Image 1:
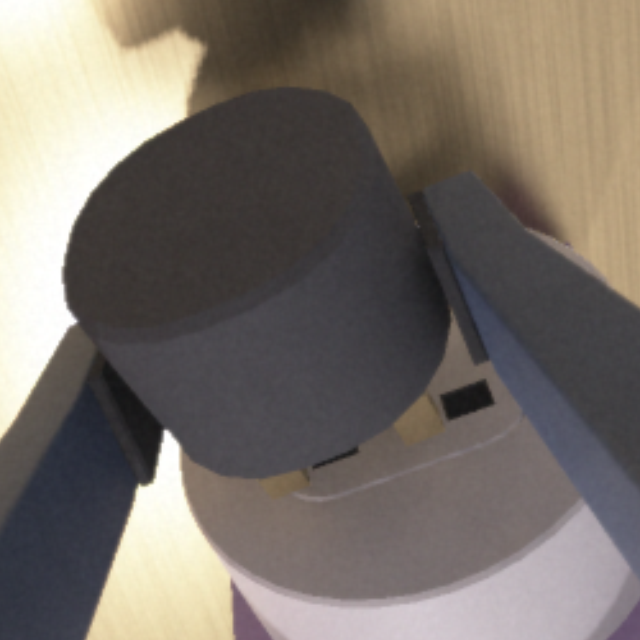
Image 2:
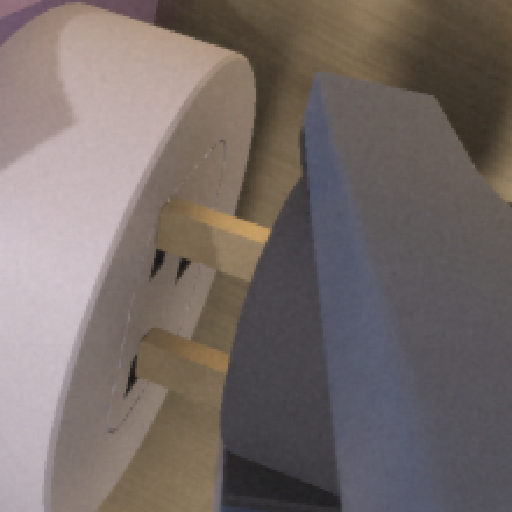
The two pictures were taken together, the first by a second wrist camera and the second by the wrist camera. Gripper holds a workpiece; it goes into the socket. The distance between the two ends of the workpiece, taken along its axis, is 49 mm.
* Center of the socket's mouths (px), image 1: (387, 379)
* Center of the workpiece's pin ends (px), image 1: (344, 406)
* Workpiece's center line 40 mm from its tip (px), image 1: (237, 241)
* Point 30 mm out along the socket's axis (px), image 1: (323, 243)
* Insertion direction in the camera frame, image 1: [0.38, 0.81, 0.44]
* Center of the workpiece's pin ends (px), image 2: (182, 257)
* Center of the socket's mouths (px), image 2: (170, 280)
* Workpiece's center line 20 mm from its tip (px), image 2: (303, 301)
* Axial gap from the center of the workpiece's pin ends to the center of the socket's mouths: 1.9 mm
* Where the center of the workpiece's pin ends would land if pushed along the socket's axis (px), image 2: (170, 253)
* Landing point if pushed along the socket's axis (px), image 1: (348, 414)
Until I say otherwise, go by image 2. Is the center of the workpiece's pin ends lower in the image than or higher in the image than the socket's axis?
Higher
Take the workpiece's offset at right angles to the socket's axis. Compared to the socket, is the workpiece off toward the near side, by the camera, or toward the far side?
Toward the near side, 7.7 mm.
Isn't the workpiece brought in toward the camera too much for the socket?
Yes
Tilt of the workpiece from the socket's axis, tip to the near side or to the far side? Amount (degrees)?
Far side, 6.3°
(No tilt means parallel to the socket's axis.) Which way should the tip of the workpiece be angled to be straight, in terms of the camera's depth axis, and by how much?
Toward the camera, 6.3°
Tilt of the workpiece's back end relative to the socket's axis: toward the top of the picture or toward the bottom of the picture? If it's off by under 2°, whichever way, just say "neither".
neither
